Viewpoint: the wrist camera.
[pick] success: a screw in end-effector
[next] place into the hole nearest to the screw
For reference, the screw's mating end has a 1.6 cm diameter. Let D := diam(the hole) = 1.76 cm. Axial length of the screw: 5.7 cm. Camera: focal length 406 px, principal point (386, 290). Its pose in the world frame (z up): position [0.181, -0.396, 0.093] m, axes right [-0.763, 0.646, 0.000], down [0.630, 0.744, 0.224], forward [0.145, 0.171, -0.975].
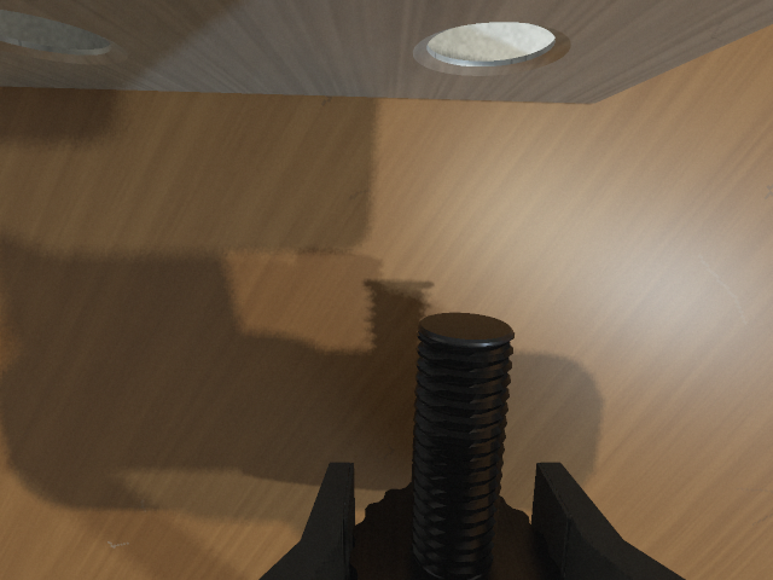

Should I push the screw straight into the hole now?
Yes. It's lined up and straight, so slide it straight in.
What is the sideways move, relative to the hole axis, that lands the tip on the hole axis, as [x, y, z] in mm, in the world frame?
[-0.4, 0.4, -0.3]
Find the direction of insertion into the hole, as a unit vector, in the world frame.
[-0.67, -0.75, 0.00]
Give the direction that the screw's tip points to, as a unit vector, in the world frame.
[-0.66, -0.75, 0.00]
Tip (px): (465, 324)
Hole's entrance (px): (488, 53)
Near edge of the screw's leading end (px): (463, 339)
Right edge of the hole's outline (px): (553, 51)
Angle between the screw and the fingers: 89.8 deg
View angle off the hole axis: 72.8 deg
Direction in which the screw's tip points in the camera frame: [0.02, -0.98, -0.22]
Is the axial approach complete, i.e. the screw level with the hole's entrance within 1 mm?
No
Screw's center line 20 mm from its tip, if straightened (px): (457, 433)
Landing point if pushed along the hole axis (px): (485, 53)
